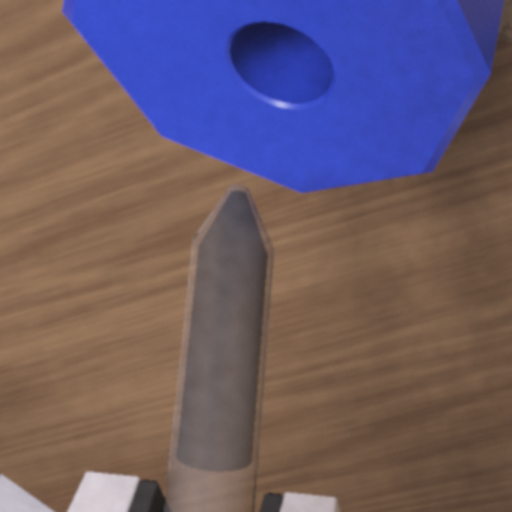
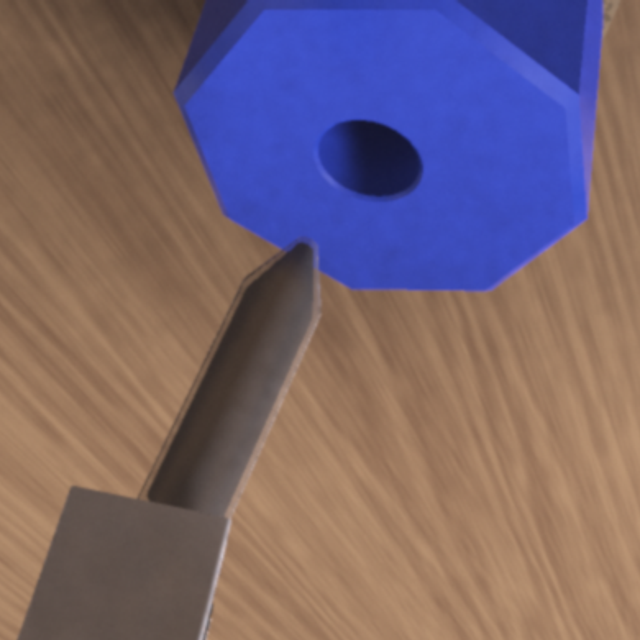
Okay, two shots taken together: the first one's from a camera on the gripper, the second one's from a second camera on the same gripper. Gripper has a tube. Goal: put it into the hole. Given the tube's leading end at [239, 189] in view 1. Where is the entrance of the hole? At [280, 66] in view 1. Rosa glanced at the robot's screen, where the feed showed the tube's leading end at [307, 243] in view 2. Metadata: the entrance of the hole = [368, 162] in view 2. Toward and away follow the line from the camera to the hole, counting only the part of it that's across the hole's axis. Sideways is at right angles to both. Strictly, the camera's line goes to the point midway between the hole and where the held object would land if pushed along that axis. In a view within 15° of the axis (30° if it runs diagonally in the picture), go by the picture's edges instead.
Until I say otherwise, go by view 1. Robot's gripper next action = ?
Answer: Tilt the tube's tail end 10 degrees left and 6 degrees closer to the camera, pivoting on its leading end. Move the tube 0.5 cm closer to the camera. Then push it straight in.
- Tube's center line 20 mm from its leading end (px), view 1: [226, 326]
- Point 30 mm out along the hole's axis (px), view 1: [224, 233]
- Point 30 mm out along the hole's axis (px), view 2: [330, 339]
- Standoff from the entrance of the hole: 1.8 cm
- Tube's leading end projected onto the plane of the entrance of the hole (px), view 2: [332, 139]
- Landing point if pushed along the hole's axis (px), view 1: [270, 94]

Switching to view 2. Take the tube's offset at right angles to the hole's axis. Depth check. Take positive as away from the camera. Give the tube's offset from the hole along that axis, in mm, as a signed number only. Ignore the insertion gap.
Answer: -2

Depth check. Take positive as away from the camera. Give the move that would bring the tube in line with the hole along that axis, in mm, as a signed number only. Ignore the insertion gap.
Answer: +2
